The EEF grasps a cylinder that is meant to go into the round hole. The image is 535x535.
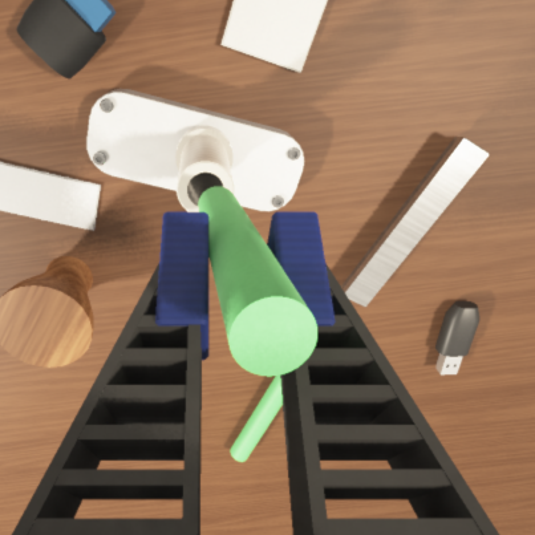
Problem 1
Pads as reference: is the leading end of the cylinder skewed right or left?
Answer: Left
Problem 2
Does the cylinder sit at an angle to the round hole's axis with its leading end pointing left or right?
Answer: Left
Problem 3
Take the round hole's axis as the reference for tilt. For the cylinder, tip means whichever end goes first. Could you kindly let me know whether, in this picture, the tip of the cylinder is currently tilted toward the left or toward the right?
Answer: The tip is tilted toward the left.
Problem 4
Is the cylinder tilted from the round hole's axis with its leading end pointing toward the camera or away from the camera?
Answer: Away
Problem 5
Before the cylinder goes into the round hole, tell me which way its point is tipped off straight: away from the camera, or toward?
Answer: Away
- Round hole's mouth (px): (205, 190)
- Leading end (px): (217, 206)
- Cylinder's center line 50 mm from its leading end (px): (245, 272)
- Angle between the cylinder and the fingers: 36.6 deg
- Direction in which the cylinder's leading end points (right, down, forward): [-0.07, -0.36, 0.93]
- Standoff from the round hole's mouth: 12.1 mm
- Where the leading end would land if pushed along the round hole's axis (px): (216, 191)
